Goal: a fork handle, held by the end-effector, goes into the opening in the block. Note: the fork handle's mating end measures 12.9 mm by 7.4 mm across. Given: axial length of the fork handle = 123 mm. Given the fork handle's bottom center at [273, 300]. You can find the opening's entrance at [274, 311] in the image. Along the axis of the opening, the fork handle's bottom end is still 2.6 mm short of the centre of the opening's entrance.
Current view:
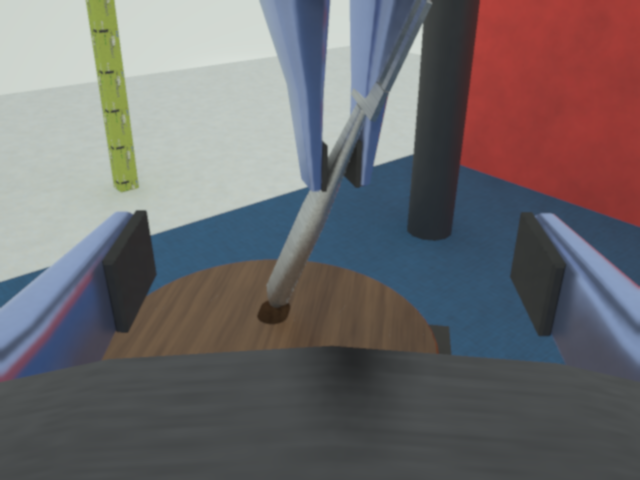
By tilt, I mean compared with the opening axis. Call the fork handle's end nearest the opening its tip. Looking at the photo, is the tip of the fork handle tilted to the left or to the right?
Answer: To the left.
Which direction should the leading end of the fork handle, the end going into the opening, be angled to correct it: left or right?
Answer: right
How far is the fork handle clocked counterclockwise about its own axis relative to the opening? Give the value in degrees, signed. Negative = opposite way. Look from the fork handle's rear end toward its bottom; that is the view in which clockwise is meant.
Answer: 27
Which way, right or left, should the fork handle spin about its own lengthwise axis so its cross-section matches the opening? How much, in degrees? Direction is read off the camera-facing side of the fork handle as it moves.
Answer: left, 27°
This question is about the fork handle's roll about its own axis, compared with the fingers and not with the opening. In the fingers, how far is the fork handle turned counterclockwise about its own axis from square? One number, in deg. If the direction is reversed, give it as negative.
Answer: -2
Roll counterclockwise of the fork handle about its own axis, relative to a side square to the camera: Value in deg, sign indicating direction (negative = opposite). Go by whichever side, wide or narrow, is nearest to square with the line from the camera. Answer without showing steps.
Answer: 30
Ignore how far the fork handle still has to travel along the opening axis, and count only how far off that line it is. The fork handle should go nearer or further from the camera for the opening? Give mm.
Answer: Nearer, 3.6 mm.
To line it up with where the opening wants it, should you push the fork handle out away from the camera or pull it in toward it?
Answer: Pull in
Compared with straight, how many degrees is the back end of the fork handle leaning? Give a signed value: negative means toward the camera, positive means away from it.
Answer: -8°
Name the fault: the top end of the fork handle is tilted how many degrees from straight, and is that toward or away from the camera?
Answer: 8 degrees toward the camera
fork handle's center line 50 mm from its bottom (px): [321, 197]
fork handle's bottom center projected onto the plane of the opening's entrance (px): [274, 306]
